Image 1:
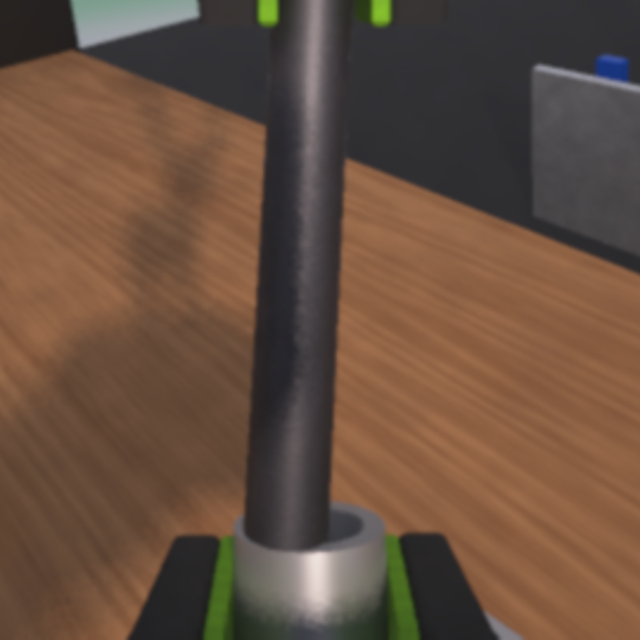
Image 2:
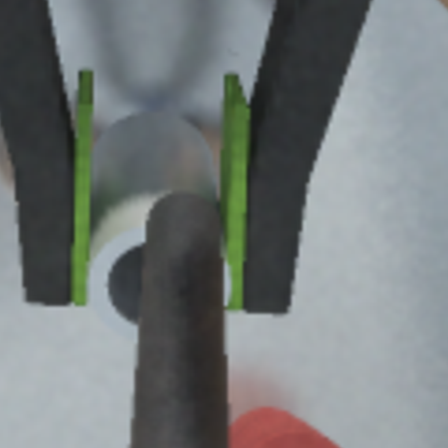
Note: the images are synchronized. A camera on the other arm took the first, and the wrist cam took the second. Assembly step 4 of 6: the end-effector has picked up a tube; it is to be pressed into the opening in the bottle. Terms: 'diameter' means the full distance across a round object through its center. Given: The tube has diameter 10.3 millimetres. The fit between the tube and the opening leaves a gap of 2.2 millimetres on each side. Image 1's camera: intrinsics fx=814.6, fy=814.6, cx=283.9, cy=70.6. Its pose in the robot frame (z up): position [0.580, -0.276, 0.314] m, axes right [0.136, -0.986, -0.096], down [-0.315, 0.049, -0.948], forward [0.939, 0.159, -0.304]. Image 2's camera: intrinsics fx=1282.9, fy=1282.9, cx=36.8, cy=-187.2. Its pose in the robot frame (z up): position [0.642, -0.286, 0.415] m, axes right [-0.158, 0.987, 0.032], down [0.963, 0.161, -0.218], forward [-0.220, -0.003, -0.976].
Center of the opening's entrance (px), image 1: [308, 524]
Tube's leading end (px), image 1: [285, 530]
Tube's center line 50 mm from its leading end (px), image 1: [306, 114]
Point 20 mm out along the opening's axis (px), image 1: [305, 366]
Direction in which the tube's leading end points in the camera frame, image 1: [-0.05, 0.99, -0.11]
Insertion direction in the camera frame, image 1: [0.02, 0.98, -0.20]
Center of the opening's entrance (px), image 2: [159, 286]
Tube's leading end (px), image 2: [183, 226]
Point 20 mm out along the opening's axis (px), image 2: [165, 386]
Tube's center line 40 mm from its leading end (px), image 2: [180, 419]
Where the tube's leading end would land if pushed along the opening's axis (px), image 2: [182, 213]
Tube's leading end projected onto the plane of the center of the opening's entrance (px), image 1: [286, 559]

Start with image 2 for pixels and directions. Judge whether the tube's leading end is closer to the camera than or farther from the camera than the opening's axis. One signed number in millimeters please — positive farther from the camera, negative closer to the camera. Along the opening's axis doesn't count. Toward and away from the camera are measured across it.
-11.6

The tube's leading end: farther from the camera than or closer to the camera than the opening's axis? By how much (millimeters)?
Closer, 11.6 mm

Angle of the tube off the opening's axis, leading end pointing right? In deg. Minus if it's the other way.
3.6

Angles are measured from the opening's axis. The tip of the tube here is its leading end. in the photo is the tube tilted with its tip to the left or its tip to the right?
right

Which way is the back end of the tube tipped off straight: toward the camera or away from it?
The back end is tipped toward the camera.

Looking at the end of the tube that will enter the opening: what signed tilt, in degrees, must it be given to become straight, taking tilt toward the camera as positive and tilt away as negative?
5.3°

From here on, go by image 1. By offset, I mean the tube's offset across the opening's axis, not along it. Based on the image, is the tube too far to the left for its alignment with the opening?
Yes
